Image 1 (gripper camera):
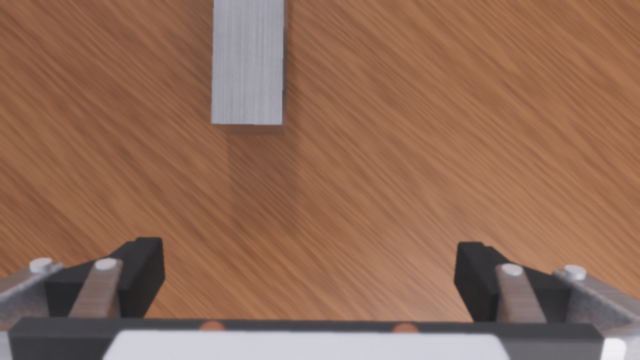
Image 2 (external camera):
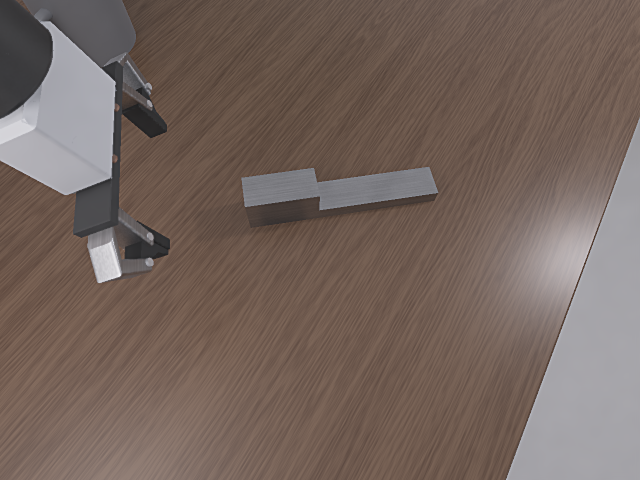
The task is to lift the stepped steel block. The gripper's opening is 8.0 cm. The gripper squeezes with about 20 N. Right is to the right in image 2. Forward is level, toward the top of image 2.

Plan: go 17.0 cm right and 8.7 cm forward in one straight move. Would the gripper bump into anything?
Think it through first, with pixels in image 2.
Path of the gripper's tip: (159, 185) to (414, 87)
Height above the table: 9.6 cm to 9.6 cm
Nothing is in the way.
Answer: No
